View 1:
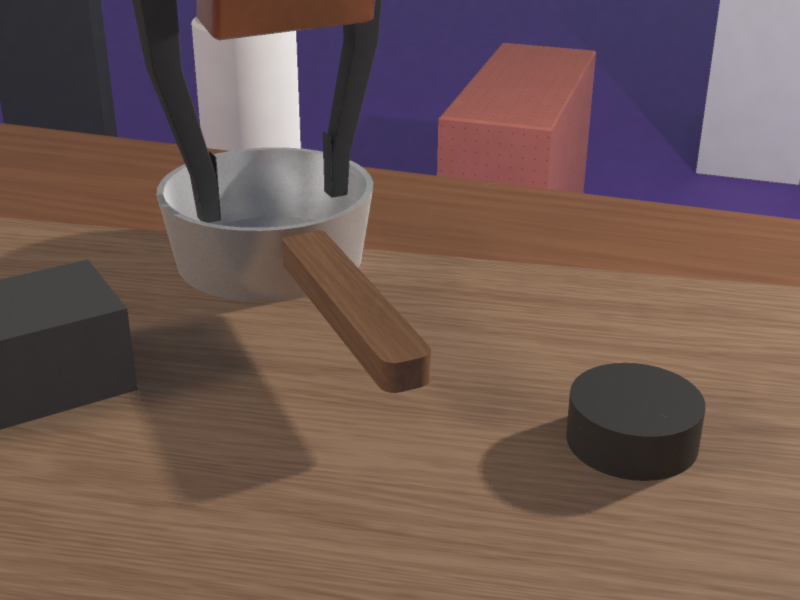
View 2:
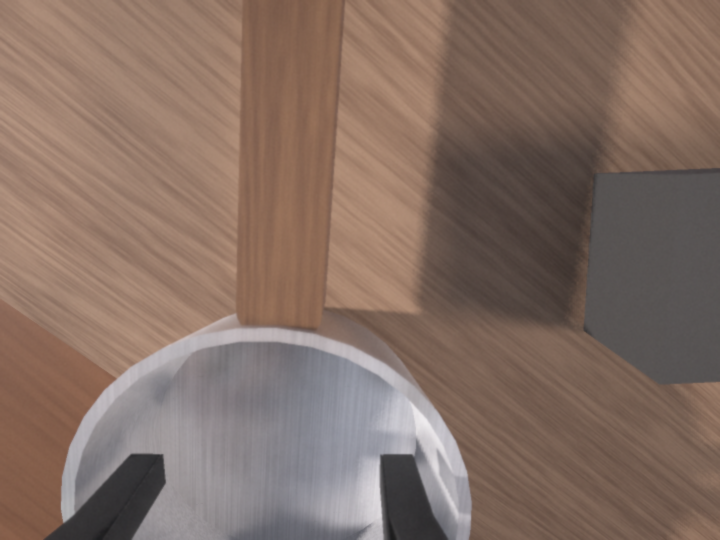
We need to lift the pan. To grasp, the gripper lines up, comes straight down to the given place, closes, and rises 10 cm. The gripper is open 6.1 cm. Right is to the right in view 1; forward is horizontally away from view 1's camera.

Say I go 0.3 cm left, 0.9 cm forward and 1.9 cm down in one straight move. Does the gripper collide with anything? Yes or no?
No
